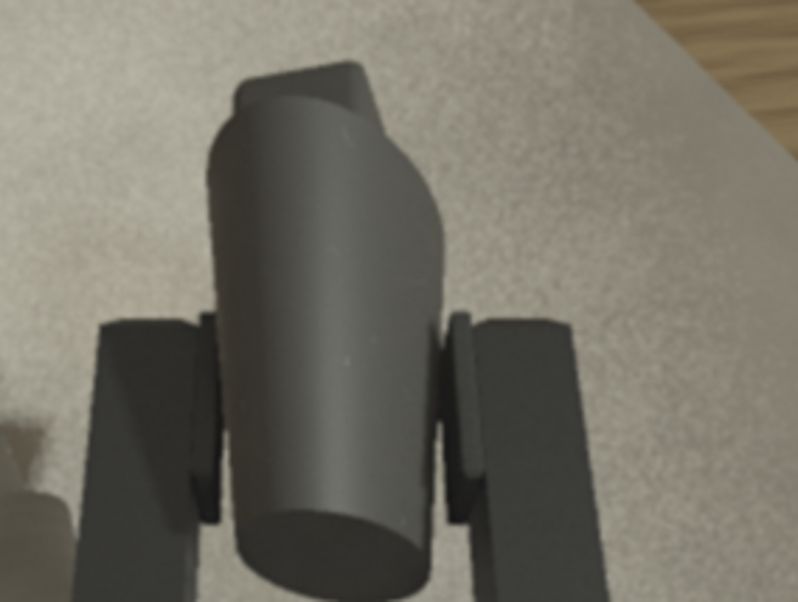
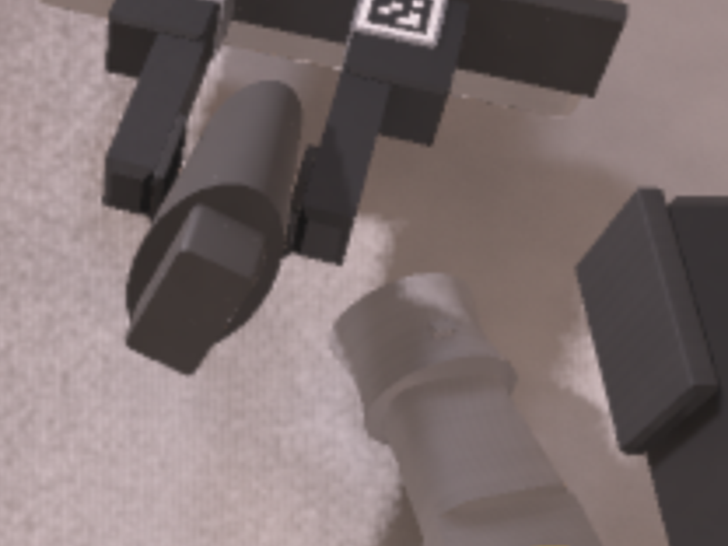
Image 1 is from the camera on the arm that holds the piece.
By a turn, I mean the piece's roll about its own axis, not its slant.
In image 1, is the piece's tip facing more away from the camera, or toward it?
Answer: Away
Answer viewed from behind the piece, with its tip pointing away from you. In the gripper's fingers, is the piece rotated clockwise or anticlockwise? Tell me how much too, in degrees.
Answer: 15° anticlockwise
